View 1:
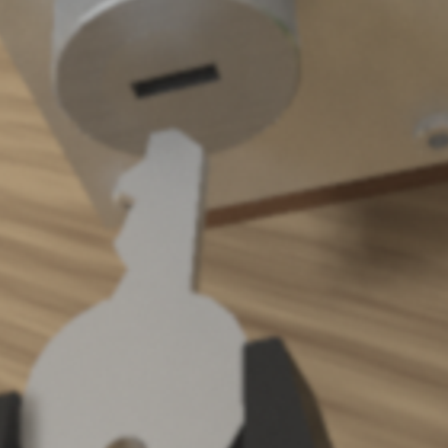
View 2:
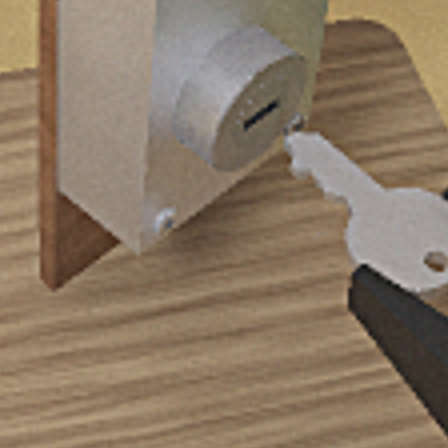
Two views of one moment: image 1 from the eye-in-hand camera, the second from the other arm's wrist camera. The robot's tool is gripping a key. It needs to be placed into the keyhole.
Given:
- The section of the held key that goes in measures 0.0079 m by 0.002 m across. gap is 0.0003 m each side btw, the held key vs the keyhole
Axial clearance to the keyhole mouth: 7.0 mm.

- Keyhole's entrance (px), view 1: (175, 81)
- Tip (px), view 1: (167, 138)
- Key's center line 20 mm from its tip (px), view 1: (147, 319)
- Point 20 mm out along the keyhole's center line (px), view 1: (179, 250)
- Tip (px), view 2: (289, 139)
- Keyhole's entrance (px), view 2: (260, 114)
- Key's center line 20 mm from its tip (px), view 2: (374, 213)
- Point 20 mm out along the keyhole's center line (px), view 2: (352, 182)
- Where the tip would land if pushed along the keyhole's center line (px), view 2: (257, 116)
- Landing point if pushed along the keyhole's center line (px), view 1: (166, 82)
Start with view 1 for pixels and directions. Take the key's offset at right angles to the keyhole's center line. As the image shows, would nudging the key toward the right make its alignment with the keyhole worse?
No
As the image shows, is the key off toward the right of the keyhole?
No
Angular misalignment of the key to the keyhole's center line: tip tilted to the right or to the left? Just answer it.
Right
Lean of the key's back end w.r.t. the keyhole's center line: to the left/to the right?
Left
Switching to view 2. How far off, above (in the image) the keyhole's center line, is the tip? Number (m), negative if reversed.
-0.0006
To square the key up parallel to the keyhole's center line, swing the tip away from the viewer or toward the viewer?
Toward
